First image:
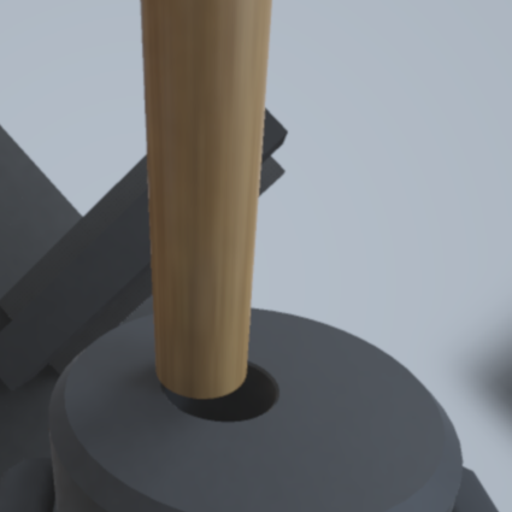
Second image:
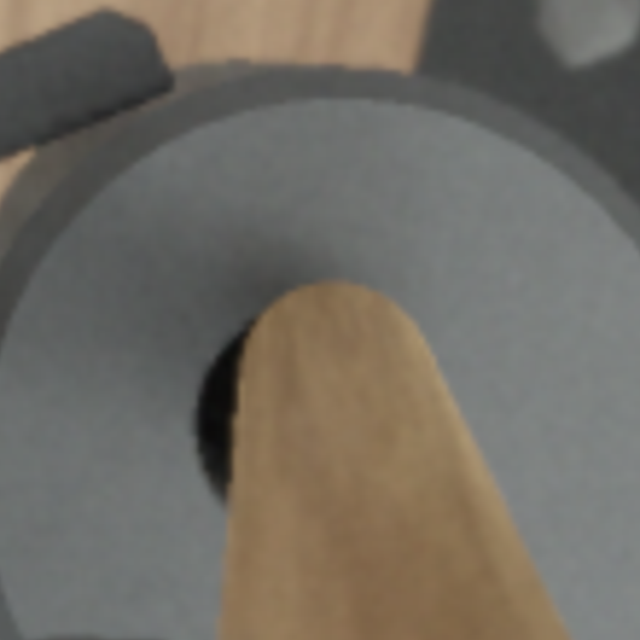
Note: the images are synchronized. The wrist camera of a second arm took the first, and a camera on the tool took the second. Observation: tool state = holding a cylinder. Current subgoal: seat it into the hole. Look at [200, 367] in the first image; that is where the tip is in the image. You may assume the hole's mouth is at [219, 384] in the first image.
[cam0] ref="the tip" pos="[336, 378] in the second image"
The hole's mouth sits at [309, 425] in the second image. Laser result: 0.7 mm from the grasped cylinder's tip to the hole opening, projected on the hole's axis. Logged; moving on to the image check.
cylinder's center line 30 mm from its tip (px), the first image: [204, 77]
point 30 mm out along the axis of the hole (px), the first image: [238, 83]
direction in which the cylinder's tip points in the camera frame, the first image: [0.04, 0.88, 0.47]
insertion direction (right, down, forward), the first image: [0.00, 0.93, 0.37]
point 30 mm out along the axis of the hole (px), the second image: [410, 548]
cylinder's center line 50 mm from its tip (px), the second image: [381, 616]
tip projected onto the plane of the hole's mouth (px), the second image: [334, 376]
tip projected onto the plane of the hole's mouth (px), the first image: [200, 373]
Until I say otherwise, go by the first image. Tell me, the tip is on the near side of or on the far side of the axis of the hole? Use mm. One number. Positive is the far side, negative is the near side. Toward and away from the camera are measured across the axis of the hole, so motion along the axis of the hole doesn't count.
2.0
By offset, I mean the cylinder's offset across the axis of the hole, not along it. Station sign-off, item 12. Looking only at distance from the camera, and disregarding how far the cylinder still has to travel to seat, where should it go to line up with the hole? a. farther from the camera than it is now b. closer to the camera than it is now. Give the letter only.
b
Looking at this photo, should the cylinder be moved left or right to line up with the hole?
It should be moved right.
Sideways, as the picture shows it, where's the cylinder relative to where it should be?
Too far left
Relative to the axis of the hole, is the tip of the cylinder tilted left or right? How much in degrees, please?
right, 1°
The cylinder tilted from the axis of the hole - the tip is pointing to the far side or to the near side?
far side
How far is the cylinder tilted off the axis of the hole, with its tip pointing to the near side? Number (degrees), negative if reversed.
-7
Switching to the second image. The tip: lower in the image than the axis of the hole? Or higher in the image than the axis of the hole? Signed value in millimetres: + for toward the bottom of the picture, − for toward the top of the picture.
-2.6
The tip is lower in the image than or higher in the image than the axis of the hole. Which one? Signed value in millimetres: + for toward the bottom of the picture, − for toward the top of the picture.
-2.6
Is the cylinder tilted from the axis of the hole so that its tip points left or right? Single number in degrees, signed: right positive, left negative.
7
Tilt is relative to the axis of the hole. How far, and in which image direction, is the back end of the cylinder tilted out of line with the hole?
7° to the left
